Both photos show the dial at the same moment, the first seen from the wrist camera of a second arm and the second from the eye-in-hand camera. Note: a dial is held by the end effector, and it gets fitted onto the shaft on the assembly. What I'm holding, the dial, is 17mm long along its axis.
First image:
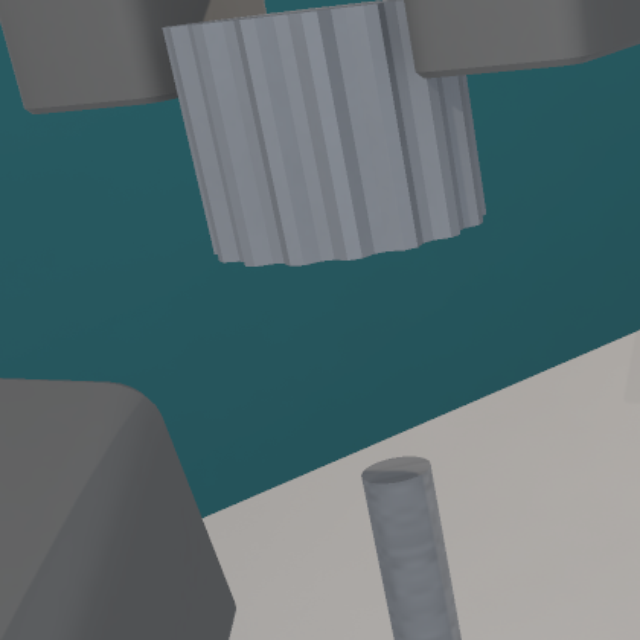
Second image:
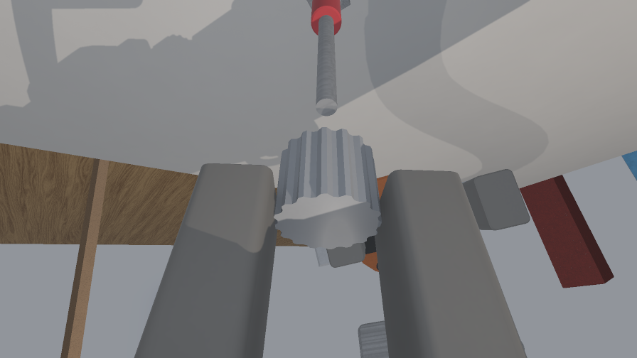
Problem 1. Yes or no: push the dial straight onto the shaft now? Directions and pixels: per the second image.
Yes. It's lined up and straight, so slide it straight on.
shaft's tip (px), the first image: (396, 469)
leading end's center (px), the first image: (352, 232)
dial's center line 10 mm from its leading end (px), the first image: (329, 107)
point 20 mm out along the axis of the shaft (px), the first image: (354, 246)
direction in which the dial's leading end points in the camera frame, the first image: [0.11, 0.92, 0.37]
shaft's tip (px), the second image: (326, 107)
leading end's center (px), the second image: (327, 162)
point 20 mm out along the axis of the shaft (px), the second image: (326, 158)
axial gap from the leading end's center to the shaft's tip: 21.1 mm
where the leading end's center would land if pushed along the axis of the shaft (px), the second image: (326, 107)
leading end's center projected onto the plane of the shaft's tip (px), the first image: (397, 469)
